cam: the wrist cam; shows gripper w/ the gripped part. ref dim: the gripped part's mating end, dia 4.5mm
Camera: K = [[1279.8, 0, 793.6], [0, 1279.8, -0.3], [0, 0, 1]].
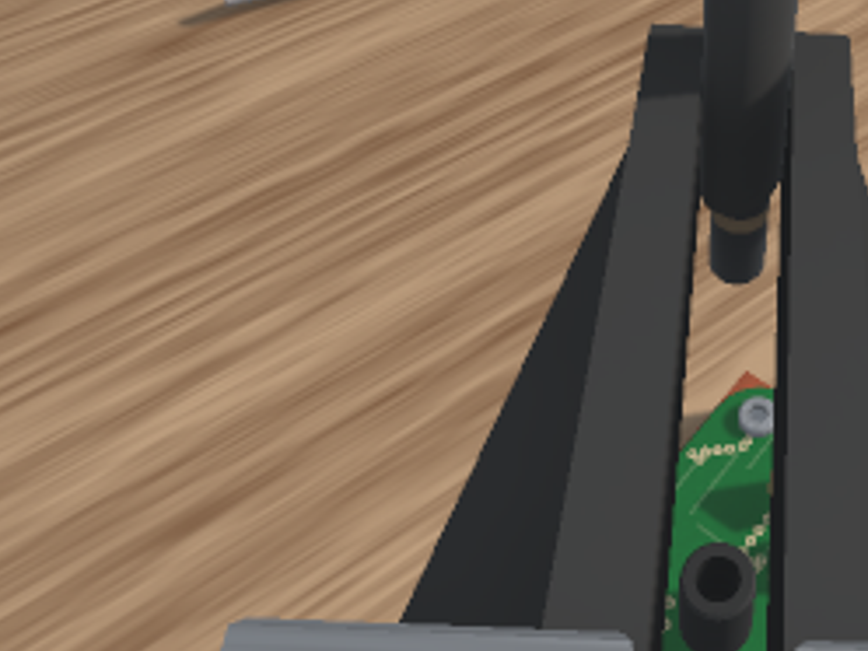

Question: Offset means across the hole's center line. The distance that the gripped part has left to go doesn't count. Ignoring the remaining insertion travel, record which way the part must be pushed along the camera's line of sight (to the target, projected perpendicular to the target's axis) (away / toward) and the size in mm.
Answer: Toward, 1.1 mm
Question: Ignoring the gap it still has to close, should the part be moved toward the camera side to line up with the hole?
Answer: Yes
